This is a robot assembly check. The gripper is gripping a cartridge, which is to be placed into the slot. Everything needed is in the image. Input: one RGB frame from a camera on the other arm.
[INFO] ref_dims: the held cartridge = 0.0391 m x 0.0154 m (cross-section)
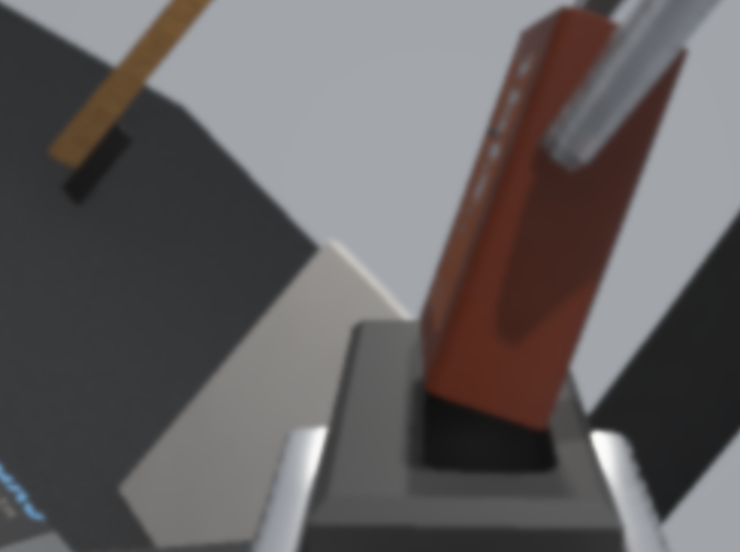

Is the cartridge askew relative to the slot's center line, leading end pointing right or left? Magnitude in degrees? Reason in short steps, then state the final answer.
Leading end at x=474, y=365
30 mm back along its center line: x=550, y=156
If it were straight, that would be at x=480, y=147
The difference has a component of 71.5 px right
At about 7.7 px/mm, that's 71.5 / 7.7 = 9.3 mm
Its tail end leans asin(9.3 / 30) = 18° that way, so its leading end points left
Answer: Left, 18°
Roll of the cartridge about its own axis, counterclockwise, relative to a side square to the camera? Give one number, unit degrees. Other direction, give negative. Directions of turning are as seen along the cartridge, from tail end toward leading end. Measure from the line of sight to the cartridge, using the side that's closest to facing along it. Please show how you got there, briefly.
Across its leading end, its midline runs from x=420, y=347 to x=527, y=382
Square to the camera, that would run from x=421, y=344 to x=528, y=385
So it's rolled about 10° counterclockwise
Answer: 10
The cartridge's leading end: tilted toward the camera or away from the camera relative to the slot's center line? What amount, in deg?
Toward, 10°
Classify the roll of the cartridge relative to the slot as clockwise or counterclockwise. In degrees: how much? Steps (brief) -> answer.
Across its leading end, its midline runs from x=420, y=347 to x=527, y=382
Matched to the slot, that would run from x=420, y=346 to x=527, y=383
So it's rolled about 1° counterclockwise
Answer: Counterclockwise, 1°
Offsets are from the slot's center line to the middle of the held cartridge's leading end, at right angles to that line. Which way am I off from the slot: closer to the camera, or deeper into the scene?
Closer to the camera.
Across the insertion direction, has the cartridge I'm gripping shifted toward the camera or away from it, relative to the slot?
It has shifted toward the camera.
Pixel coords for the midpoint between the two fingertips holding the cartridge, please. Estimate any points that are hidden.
x=533, y=132
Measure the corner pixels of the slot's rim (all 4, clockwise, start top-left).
x=425, y=339, x=528, y=340, x=562, y=474, x=421, y=472
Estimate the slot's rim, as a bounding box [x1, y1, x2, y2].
[421, 339, 562, 474]
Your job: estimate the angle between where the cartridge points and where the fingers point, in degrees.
17°
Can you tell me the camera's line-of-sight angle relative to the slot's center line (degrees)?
64°
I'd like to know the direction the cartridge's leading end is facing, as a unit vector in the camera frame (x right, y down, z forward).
[-0.33, 0.94, 0.09]
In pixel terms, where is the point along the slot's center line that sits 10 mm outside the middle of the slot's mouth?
x=485, y=329
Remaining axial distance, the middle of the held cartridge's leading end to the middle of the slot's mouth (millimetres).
5.8 mm
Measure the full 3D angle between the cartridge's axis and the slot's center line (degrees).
20°
